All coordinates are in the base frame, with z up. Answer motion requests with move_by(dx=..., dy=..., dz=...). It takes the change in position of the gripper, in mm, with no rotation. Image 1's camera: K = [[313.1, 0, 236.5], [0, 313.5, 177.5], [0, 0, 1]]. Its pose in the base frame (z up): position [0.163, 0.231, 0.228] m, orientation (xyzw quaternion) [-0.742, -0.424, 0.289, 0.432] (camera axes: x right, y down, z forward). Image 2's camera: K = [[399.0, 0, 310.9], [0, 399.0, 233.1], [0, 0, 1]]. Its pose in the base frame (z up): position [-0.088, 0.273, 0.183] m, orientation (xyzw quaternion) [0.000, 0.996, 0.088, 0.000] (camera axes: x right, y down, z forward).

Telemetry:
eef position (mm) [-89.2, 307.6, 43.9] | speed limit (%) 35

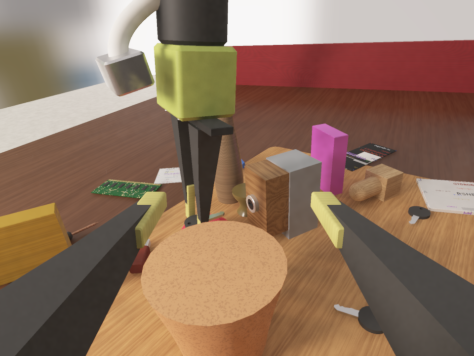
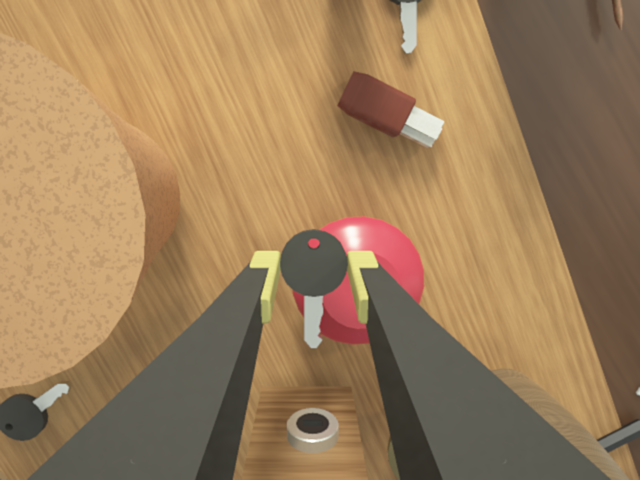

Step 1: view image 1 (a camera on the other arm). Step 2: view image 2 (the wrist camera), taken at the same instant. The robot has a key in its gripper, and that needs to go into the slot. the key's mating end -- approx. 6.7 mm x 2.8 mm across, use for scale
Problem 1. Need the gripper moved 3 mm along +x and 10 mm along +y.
move_by(dx=3.0, dy=10.0, dz=0.0)
